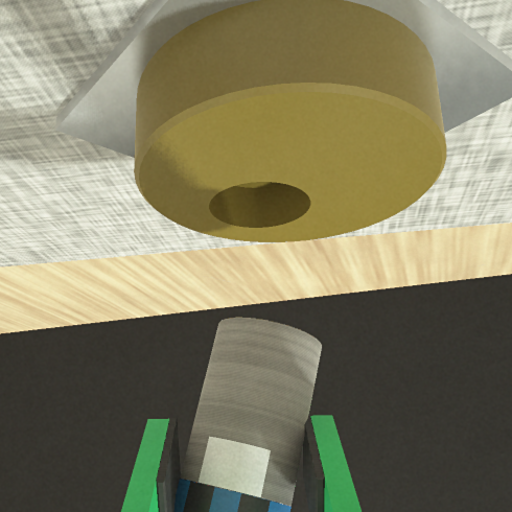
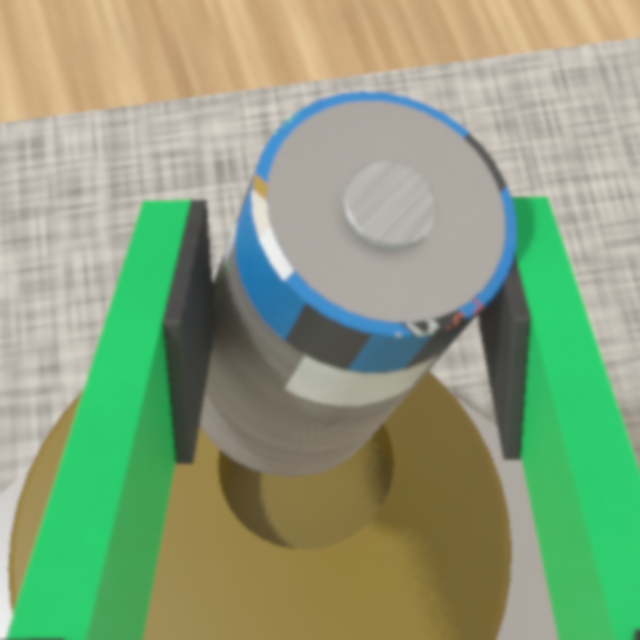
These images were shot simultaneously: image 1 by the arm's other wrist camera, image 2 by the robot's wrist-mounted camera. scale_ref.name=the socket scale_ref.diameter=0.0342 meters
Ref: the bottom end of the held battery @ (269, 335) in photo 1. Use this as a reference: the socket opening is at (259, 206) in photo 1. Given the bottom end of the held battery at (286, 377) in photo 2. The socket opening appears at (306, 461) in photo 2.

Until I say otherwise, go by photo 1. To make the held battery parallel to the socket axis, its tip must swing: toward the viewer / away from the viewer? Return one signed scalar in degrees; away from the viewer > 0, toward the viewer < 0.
-1
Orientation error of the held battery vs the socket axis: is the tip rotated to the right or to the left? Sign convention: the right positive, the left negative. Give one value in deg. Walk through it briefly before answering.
Tip at (269, 335)
50 mm back along its center line: (233, 499)
If it were straight, that would be at (276, 503)
The difference has a component of 42.8 px to the left
At about 3.47 px/mm, that's 42.8 / 3.47 = 12.3 mm
Its back end leans asin(12.3 / 50) = 14° that way, so its tip points to the right
Answer: 14
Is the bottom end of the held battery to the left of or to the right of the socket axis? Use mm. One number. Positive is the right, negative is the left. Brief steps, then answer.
Tip at (269, 335), socket at (259, 206)
Gap along the axis ≈ 44.6 mm
Pushed straight in, it lands at (264, 207)
Its miss has a component of 5.0 px to the right
Scale that way ≈ 2.97 px/mm
Offset = 5.0 / 2.97 = 1.7 mm
Answer: 1.7
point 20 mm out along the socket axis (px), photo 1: (261, 262)
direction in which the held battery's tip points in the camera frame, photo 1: [0.23, -0.92, 0.32]
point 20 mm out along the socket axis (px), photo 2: (302, 428)
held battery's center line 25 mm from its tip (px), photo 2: (320, 320)
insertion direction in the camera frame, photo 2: [-0.01, 0.43, 0.90]
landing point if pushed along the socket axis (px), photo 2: (297, 459)
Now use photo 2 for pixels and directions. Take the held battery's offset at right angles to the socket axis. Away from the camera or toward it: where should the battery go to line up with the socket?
Toward it
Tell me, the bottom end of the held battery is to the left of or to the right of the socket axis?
left
